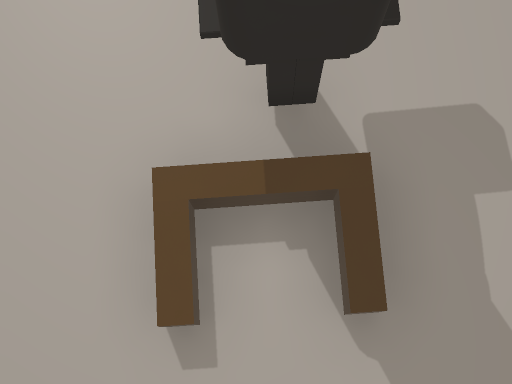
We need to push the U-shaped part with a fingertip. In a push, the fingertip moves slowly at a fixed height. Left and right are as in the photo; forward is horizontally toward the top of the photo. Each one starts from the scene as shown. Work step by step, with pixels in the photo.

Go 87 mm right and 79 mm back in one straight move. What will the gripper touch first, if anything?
Path of the gripper's tip: [290, 89] to [452, 224]
Height above the table: 11 mm to 11 mm
After 51 mm, a finger hits the U-shaped part at [365, 161].
Answer: The U-shaped part

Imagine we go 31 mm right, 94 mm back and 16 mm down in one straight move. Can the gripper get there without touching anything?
Path of the gripper's tip: [290, 89] to [346, 256]
Height above the table: 11 mm to -5 mm
After 38 mm, a finger hits the U-shaped part at [336, 166].
Answer: No.

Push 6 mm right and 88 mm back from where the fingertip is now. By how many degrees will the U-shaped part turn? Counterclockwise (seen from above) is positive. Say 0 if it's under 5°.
Center of mass: [265, 222]
Path: [290, 89] to [303, 240]
Looking along the push, its line passes 20 mm left of the center of mass.
Pushing on the left turns it clockwise.
Answer: -18
